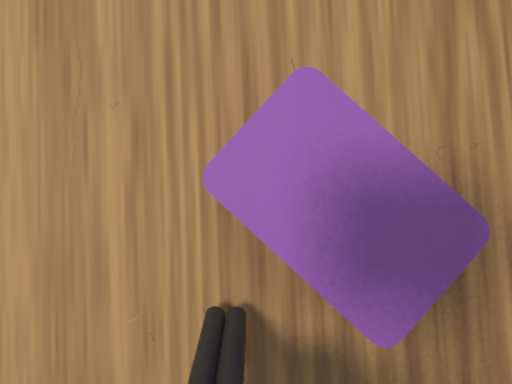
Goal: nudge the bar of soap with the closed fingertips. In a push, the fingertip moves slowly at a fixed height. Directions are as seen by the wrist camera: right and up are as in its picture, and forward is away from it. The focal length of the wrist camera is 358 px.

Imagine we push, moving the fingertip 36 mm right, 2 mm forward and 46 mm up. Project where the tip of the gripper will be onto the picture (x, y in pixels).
(328, 191)

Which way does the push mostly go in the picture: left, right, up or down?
up

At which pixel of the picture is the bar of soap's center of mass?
(337, 204)

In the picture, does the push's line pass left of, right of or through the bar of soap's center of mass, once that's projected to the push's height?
Left of it

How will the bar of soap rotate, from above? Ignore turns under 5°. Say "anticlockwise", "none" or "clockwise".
clockwise
